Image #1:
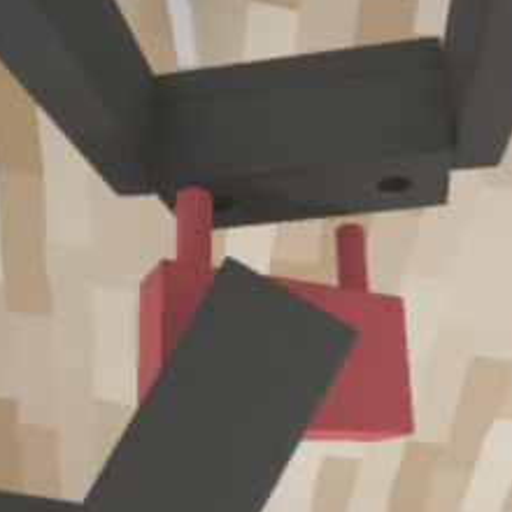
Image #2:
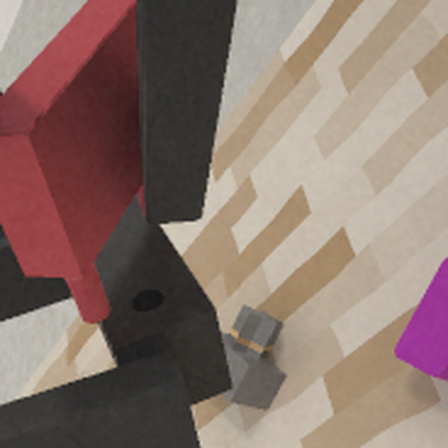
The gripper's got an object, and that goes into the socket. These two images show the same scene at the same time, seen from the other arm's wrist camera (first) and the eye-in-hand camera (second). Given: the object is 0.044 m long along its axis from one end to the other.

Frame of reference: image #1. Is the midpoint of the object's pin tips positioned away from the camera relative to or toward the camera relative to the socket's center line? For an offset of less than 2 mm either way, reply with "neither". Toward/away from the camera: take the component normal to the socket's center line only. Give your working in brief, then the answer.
Image #1: leading end at [277, 212], socket at [306, 196]
Image #2: leading end at [128, 260], socket at [124, 257]
Let g be the gap along the axis, d the offset away from image #1's camera, and s the offset to the right in image #1
s ≈ -5.7 mm
In image #1 it looks 2.8 mm out along the axis: 0.89 g + 0.46 d + 0.01 s = 2.8
In image #2 it looks 0.5 mm across the axis (right is positive): 1.0 d + 0.06 s = 0.5
Solving: g = 2.8 mm, d = 0.8 mm
Final answer: neither

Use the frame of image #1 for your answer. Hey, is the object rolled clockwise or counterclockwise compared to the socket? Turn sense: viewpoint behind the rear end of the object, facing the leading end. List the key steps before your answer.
Across its leading end, its midline runs from [178, 190] to [361, 230]
Matched to the socket, that would run from [178, 222] to [379, 200]
So it's rolled about 40° clockwise
Final answer: clockwise

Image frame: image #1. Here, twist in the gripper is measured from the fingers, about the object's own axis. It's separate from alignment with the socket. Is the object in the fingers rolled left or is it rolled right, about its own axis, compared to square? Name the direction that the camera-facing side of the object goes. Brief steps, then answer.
Across its leading end, its midline runs from [178, 190] to [361, 230]
Square in the fingers, that would run from [172, 211] to [377, 212]
So it's rolled about 25° right
Final answer: right
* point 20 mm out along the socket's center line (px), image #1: [310, 293]
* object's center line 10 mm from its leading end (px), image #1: [278, 260]
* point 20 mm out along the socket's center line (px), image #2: [99, 177]
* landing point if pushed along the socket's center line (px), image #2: [131, 271]
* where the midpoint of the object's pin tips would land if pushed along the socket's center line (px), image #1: [276, 199]

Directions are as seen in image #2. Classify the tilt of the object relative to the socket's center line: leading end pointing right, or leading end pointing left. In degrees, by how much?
0°

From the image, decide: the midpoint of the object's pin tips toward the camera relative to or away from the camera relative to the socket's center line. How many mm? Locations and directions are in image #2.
5.8 mm toward

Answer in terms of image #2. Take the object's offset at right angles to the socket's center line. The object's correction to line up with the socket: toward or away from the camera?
Away
